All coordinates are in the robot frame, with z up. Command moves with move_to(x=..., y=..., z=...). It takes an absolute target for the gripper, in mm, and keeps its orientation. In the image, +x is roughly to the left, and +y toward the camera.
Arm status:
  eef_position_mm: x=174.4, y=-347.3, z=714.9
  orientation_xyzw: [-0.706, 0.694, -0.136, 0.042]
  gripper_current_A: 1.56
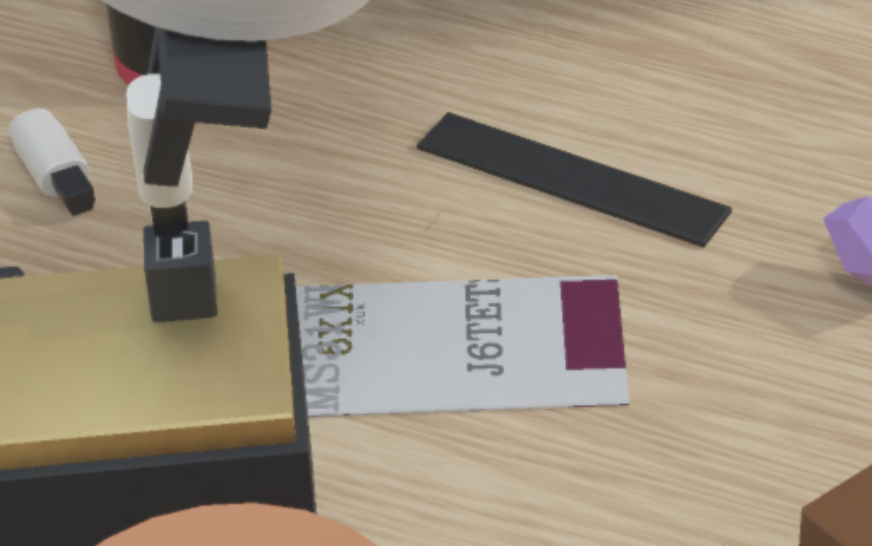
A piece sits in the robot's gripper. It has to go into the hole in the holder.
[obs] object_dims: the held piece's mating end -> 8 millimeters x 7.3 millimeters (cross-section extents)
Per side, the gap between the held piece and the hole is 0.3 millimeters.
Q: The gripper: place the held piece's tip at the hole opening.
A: move_to(x=173.6, y=-343.3, z=711.8)
